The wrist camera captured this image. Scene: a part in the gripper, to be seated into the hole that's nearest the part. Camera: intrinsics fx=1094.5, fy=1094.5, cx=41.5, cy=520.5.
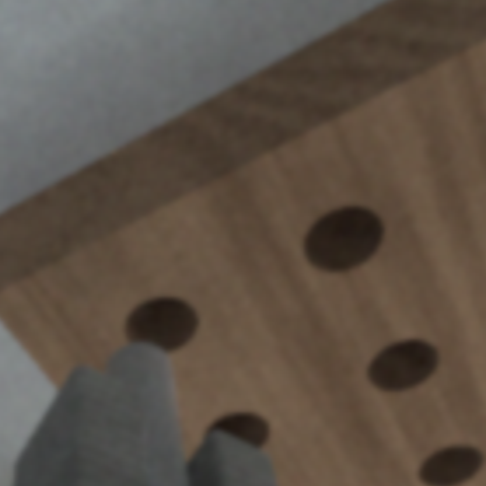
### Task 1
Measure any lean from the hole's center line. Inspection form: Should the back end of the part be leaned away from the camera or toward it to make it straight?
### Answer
The back end should be leaned 15° away from the camera.
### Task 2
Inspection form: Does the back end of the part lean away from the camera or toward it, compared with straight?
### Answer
The back end leans 15° toward the camera.
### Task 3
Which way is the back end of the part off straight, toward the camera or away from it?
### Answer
Toward the camera, by 15°.
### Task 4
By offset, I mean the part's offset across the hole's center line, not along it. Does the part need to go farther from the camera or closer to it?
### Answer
Farther from the camera, by 2 mm.
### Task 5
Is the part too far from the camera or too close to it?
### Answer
Too close to the camera, by 2 mm.
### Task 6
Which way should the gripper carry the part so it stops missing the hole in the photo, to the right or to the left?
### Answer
It should carry it to the right.
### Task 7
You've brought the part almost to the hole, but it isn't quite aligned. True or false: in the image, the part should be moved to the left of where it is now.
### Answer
False
